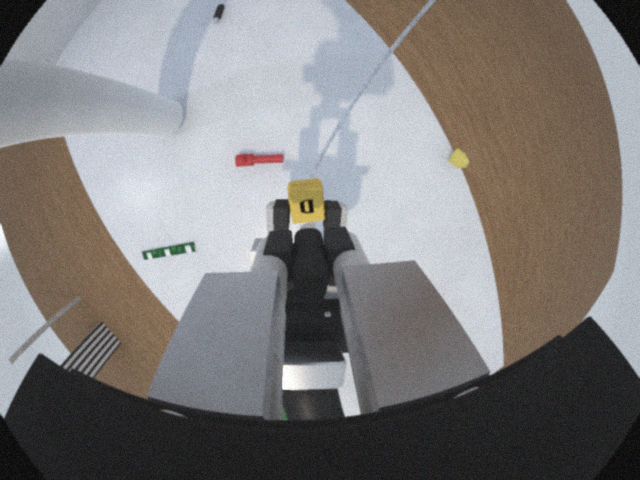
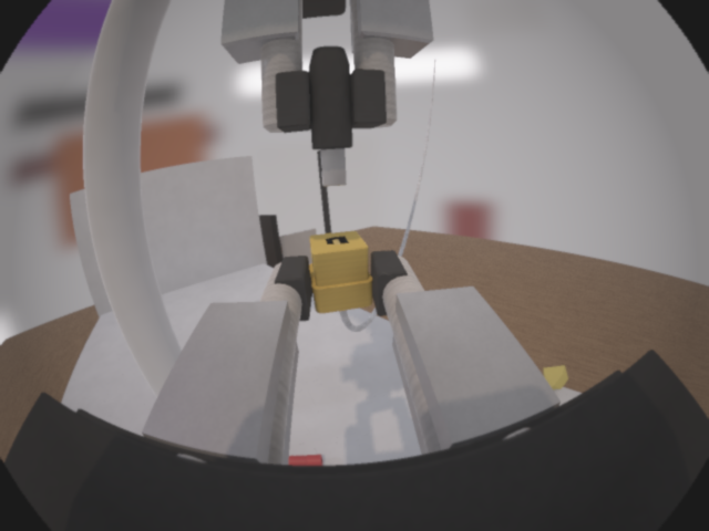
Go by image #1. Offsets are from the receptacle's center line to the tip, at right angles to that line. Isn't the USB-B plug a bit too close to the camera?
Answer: No

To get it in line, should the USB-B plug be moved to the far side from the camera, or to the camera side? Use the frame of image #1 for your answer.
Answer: To the camera side, 5 mm.

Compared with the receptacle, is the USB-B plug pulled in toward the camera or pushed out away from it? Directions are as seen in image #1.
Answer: Pushed out
